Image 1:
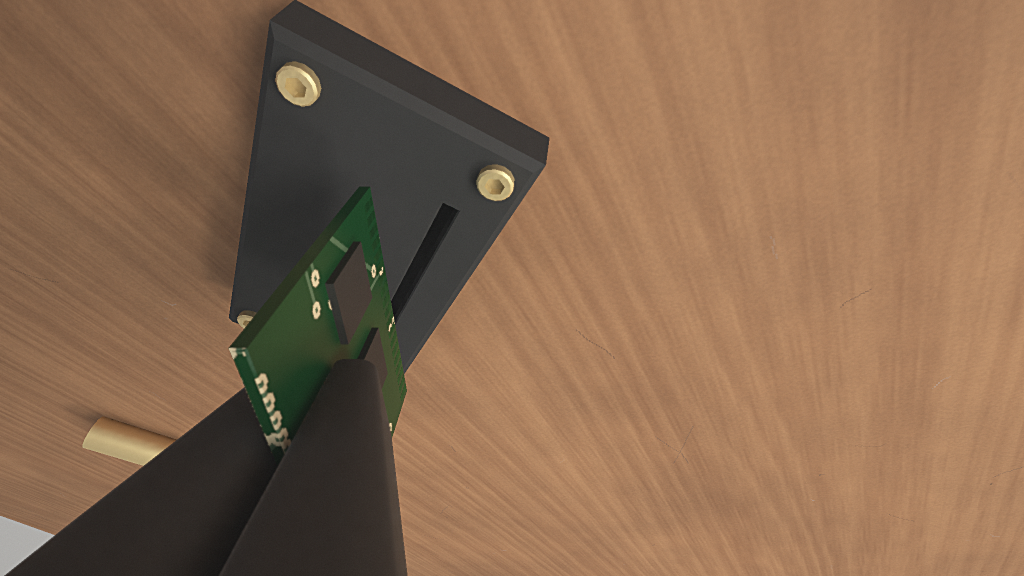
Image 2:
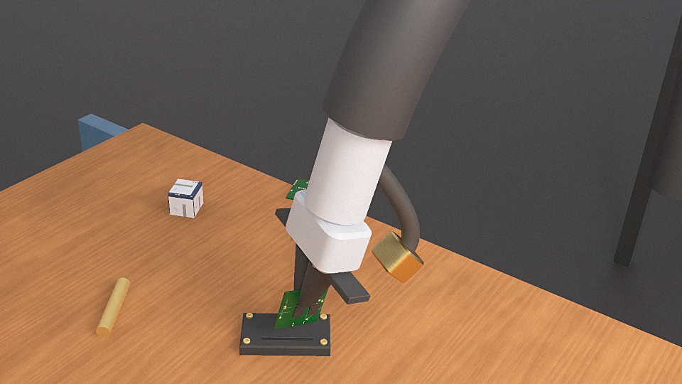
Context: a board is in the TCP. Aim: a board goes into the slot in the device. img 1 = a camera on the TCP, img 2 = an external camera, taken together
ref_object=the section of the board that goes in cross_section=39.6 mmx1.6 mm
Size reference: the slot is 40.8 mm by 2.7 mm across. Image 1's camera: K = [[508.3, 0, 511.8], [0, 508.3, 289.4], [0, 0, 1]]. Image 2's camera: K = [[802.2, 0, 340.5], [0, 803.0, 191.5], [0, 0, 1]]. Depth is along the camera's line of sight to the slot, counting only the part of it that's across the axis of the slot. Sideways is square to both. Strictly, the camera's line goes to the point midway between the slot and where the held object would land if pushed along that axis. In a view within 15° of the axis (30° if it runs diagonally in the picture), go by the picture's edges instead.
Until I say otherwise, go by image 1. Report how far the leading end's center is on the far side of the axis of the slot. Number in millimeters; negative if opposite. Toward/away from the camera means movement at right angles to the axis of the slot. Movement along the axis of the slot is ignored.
-6.7

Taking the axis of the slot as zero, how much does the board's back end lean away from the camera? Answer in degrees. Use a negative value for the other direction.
-14

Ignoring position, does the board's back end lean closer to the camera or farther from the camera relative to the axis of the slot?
Closer

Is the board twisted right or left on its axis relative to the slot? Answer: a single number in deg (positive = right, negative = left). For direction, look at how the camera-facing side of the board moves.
-30

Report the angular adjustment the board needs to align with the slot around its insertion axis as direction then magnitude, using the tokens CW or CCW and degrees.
CW 30
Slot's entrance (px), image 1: (410, 280)
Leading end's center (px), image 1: (386, 301)
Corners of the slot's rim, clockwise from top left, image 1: (442, 203), (457, 211), (386, 337), (374, 333)
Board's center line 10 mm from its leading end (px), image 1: (368, 339)
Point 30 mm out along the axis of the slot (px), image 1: (359, 423)
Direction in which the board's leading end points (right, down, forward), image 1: [0.05, -0.54, 0.84]
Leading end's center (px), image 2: (295, 324)
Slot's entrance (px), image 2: (287, 338)
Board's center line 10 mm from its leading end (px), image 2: (298, 315)
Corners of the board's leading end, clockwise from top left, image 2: (273, 327), (315, 320), (316, 322), (274, 329)
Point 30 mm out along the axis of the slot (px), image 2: (287, 309)
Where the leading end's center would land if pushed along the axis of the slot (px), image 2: (295, 335)
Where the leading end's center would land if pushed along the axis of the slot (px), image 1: (405, 253)
